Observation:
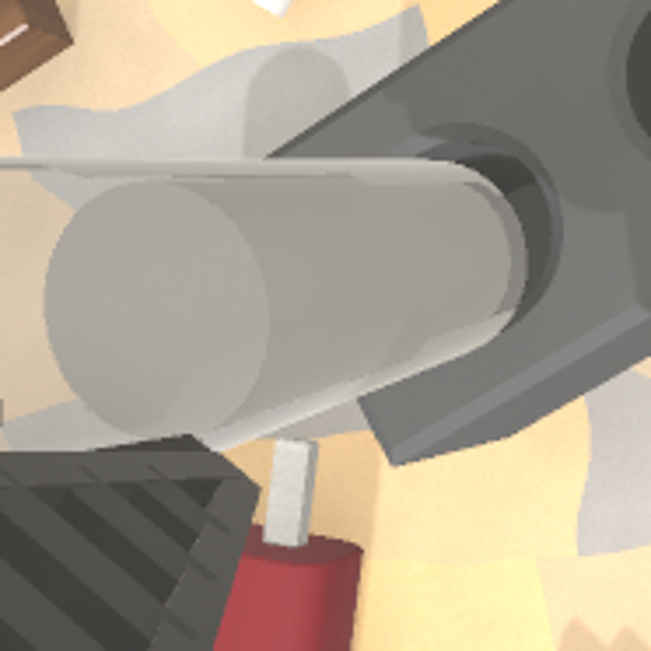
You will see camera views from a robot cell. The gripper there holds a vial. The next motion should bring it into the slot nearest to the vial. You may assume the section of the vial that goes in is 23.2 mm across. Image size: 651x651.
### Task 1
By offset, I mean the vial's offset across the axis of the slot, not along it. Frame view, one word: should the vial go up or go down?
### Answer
up

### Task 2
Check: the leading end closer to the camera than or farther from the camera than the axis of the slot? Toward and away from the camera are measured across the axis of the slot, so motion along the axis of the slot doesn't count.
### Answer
Closer

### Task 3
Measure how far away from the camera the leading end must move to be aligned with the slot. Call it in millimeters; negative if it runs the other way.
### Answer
3

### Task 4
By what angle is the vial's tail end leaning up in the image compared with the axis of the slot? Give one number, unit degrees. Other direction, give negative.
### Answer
-8

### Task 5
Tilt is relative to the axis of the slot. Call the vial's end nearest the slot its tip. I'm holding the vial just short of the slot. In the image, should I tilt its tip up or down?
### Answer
Down
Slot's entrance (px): (456, 232)
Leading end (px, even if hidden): (436, 259)
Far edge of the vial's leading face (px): (357, 240)
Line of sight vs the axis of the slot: 20°
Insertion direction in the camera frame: [0.26, 0.04, 0.97]
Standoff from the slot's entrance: 13 mm
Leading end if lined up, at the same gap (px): (420, 223)
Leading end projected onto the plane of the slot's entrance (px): (471, 265)
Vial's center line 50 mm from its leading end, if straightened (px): (215, 216)
